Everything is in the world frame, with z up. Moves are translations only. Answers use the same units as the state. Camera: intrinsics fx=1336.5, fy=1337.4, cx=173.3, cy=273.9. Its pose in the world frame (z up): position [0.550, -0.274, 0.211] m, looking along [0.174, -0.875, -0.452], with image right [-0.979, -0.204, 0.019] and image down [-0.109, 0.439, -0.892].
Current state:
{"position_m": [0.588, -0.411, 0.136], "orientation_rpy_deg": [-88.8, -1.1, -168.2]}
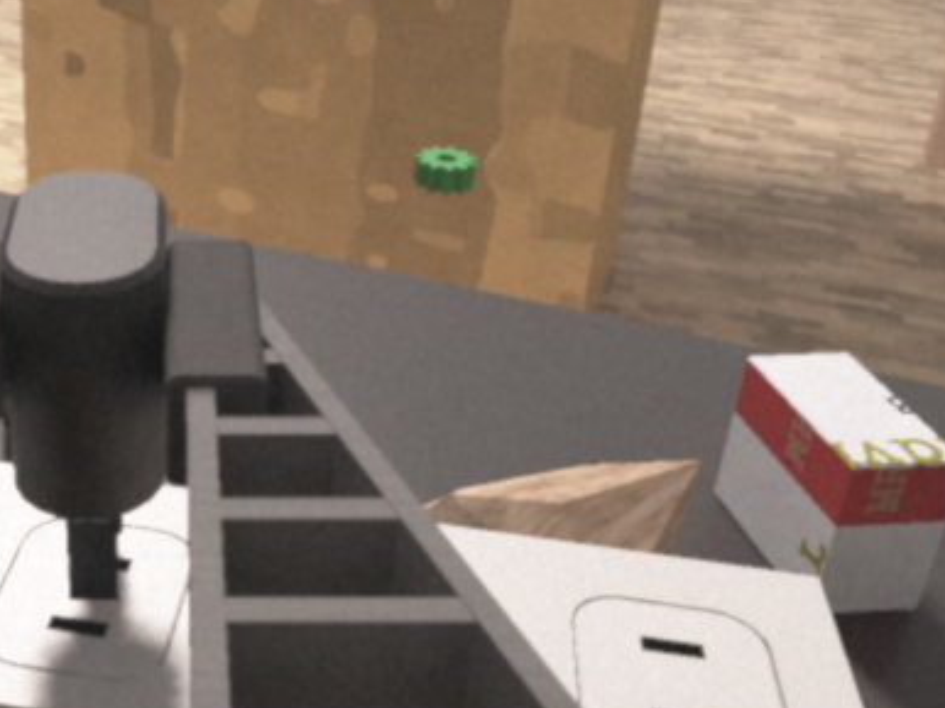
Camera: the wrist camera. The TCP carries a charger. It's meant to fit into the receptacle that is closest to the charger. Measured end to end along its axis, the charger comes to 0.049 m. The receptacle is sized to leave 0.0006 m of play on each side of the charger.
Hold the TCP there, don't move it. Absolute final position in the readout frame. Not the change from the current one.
[0.588, -0.411, 0.136]

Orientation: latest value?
[-88.8, -1.1, -168.2]

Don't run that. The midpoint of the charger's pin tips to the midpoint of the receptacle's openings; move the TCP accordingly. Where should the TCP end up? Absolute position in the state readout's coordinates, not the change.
[0.588, -0.407, 0.134]
